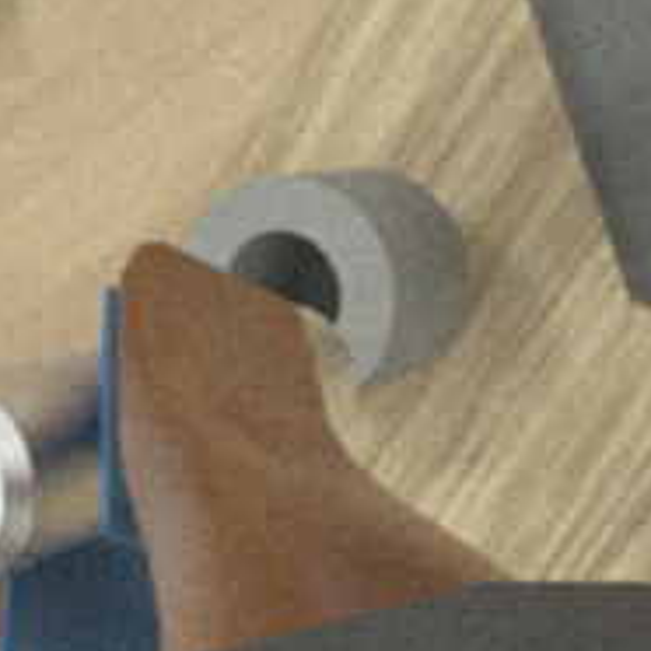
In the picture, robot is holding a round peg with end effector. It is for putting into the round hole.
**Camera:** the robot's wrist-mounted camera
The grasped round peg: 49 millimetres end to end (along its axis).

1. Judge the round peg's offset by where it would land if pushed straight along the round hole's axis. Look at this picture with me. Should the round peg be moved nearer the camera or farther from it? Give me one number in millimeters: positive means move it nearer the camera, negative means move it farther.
-9 mm
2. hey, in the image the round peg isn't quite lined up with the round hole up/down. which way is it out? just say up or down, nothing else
down
